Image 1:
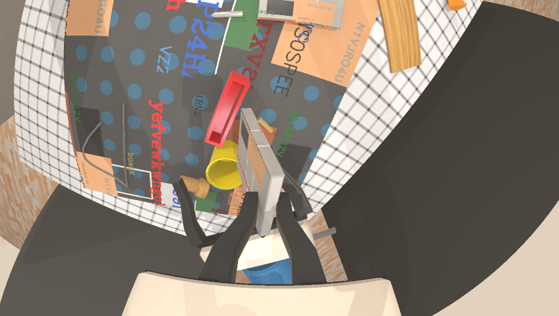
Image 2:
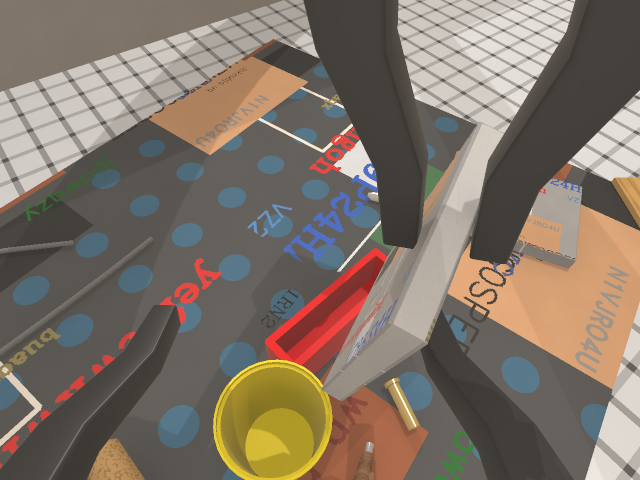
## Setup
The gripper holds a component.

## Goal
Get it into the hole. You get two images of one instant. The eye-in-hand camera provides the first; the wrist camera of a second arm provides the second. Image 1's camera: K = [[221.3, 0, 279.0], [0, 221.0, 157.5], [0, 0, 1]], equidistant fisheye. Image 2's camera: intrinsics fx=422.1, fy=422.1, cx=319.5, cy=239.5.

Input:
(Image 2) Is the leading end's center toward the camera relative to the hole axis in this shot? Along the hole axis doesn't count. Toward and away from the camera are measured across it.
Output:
yes
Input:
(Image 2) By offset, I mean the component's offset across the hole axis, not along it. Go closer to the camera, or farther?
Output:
Farther.
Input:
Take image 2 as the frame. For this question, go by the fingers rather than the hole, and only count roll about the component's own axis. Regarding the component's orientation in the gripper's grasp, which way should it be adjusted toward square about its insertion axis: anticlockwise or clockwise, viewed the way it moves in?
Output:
Anticlockwise
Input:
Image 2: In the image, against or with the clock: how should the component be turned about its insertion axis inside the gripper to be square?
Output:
against the clock
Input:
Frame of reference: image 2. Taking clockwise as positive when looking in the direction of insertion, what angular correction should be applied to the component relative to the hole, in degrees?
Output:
19°
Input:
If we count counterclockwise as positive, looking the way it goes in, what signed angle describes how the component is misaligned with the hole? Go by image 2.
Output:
19°
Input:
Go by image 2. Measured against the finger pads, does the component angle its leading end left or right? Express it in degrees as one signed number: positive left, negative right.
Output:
19
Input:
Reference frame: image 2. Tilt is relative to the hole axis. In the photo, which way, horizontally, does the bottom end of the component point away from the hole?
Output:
Left
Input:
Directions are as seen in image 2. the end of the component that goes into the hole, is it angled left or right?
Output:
left
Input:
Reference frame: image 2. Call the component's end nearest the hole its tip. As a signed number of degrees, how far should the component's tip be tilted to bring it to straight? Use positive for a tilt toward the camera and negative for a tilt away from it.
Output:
+7°
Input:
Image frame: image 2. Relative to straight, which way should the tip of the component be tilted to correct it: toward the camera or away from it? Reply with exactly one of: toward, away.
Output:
toward
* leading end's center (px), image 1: (242, 138)
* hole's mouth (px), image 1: (225, 114)
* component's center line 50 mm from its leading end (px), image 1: (255, 171)
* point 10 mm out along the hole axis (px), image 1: (225, 118)
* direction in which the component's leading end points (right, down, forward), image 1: [-0.33, -0.63, 0.70]
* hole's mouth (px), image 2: (338, 303)
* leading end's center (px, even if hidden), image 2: (366, 321)
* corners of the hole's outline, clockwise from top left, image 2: (274, 341), (376, 255), (394, 270), (293, 361)
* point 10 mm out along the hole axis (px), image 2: (339, 294)
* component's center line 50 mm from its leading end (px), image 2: (403, 278)
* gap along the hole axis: 25 mm
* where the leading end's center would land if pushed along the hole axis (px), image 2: (360, 344)
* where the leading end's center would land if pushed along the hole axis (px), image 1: (242, 127)
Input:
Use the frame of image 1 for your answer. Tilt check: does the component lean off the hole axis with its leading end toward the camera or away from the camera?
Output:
toward
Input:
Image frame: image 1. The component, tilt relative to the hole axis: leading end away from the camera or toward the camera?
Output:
toward
